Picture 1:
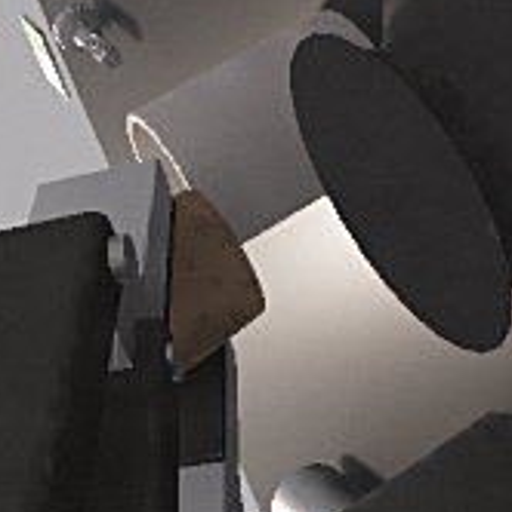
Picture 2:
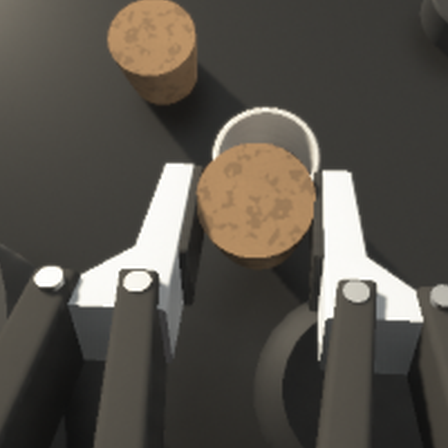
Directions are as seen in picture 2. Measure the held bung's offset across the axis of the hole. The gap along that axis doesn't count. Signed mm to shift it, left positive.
-2.7 mm

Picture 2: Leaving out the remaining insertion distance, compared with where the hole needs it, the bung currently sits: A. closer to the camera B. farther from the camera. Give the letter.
A

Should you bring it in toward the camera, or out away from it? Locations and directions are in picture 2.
Out away from it
